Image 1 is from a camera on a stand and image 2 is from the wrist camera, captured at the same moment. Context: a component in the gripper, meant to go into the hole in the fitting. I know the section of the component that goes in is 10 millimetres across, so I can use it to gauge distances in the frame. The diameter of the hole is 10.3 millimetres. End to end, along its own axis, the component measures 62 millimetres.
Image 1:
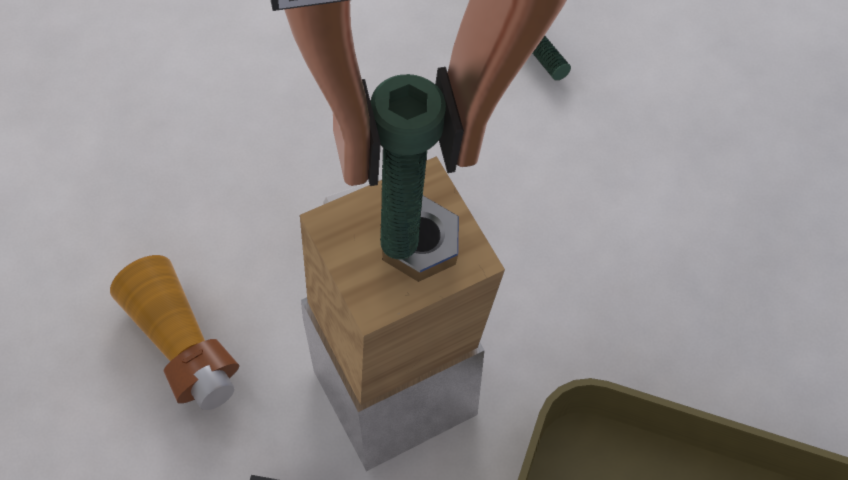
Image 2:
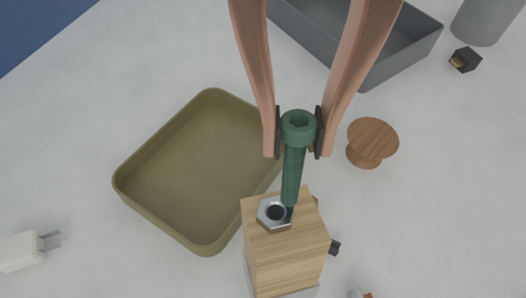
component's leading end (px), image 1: (399, 243)
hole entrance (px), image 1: (421, 232)
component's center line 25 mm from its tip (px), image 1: (402, 193)
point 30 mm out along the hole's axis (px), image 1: (430, 177)
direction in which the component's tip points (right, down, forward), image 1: [-0.05, 0.47, 0.88]
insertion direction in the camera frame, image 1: [-0.07, 0.43, 0.90]
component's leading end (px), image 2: (288, 199)
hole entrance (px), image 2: (275, 210)
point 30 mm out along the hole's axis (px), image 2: (277, 178)
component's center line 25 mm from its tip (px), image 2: (292, 172)
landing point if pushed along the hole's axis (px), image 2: (288, 204)
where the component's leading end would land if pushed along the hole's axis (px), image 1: (398, 251)

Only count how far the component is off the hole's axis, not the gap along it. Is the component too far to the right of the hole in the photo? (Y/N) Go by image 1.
N

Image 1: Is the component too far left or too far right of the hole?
left

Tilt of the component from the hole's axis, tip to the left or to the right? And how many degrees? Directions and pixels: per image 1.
1 deg right

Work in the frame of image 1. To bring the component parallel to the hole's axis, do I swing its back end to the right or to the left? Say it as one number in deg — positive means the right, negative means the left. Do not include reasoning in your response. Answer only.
1

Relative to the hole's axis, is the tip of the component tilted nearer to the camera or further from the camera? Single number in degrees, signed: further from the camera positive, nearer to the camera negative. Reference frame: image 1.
-3

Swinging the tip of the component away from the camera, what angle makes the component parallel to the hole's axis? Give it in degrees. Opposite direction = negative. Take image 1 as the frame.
3

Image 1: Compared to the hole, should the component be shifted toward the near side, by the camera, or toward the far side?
Toward the far side, 6 mm.

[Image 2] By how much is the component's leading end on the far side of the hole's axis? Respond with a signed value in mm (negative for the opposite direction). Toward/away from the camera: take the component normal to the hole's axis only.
5

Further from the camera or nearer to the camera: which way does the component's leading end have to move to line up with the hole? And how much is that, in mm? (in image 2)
5 mm nearer
